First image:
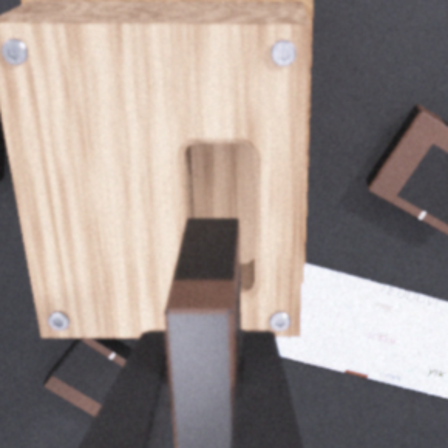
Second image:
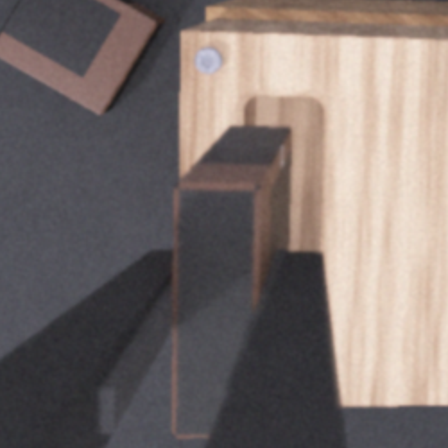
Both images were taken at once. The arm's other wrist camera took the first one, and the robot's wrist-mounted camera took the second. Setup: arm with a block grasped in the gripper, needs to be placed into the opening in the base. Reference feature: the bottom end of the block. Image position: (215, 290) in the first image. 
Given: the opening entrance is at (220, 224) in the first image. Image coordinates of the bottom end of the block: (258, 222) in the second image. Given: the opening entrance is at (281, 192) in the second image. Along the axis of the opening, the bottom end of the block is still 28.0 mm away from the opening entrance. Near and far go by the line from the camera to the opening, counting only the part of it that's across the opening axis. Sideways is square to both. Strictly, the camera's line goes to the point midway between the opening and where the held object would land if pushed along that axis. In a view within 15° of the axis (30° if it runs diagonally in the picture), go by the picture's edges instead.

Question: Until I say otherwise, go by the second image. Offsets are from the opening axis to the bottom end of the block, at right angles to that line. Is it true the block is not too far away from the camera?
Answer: Yes

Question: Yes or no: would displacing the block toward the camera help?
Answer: No

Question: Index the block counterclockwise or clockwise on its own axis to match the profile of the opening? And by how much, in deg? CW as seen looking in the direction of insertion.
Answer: 0°

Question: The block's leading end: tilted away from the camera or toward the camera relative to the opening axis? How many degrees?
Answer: 0°
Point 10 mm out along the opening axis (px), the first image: (218, 242)
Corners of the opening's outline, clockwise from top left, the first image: (182, 145), (253, 145), (254, 295), (190, 295)
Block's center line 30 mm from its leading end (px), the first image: (205, 373)
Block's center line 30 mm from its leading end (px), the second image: (225, 291)
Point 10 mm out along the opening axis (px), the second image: (274, 206)
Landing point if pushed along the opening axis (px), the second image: (279, 179)
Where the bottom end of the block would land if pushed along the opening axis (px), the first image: (222, 235)
